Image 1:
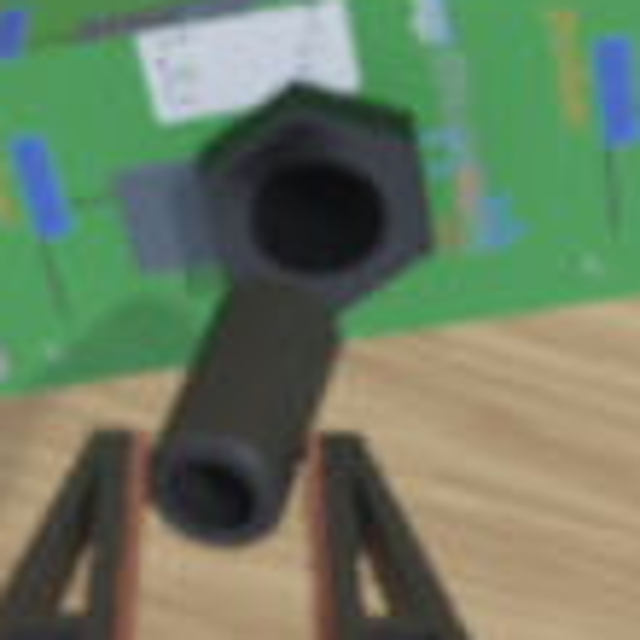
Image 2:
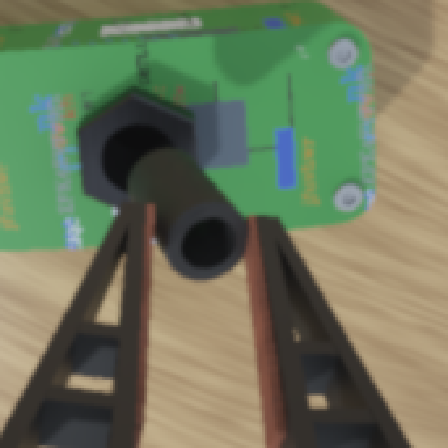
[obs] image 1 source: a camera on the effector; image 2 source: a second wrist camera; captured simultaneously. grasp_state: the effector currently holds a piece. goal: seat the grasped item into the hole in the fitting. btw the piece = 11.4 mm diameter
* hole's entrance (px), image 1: (318, 219)
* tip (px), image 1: (276, 331)
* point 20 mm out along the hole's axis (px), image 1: (326, 353)
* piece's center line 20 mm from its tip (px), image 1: (217, 482)
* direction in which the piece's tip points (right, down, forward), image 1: [0.25, -0.61, 0.75]
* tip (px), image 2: (165, 183)
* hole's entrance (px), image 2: (138, 159)
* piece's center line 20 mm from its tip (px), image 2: (204, 238)
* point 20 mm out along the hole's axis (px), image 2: (136, 203)
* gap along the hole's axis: 14.9 mm
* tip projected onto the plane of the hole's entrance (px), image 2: (163, 153)
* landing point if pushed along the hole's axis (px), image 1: (274, 234)
